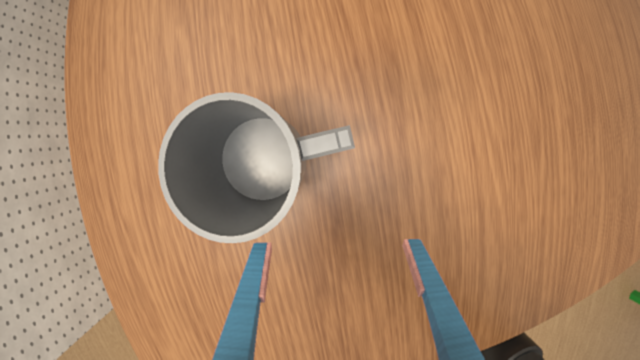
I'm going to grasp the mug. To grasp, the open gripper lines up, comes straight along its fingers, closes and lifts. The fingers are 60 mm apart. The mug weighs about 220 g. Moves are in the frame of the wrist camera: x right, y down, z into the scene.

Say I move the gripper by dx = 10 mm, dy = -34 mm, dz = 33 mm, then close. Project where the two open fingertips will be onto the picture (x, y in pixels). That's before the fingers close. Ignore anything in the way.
[299, 170] and [404, 170]

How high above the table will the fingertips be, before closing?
74 mm

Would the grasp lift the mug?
No
